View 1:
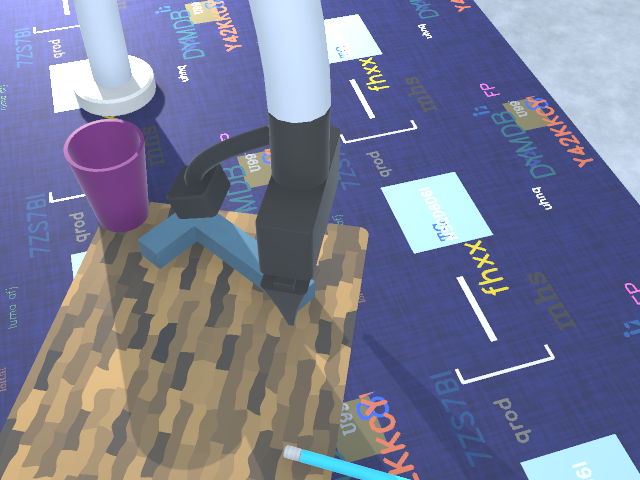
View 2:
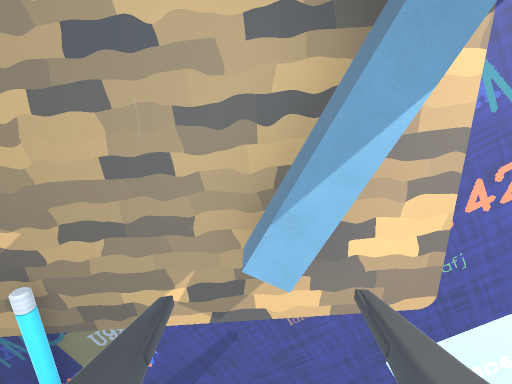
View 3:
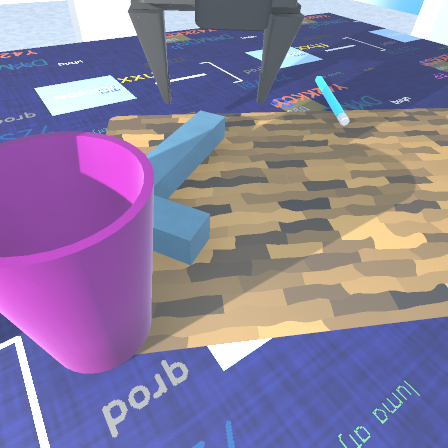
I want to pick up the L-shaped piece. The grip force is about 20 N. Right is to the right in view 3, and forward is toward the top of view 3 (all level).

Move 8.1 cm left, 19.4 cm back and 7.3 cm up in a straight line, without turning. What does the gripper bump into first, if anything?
Nothing
